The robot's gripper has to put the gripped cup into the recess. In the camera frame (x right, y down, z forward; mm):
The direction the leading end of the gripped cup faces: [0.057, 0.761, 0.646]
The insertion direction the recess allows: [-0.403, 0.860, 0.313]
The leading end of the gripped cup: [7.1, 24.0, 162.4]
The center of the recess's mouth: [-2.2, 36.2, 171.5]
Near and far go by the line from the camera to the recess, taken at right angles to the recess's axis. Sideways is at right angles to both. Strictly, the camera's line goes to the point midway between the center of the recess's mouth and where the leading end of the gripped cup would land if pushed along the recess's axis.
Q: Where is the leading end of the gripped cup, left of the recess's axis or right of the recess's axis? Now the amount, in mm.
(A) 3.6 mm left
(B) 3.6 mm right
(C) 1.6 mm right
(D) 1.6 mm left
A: B
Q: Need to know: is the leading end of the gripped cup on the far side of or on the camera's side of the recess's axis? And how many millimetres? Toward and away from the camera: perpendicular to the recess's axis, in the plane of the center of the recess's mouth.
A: Camera's side, 3.6 mm
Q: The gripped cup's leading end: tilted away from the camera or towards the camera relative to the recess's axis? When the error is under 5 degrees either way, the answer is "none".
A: Away
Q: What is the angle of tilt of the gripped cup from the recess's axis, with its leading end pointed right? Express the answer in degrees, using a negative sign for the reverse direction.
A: +19
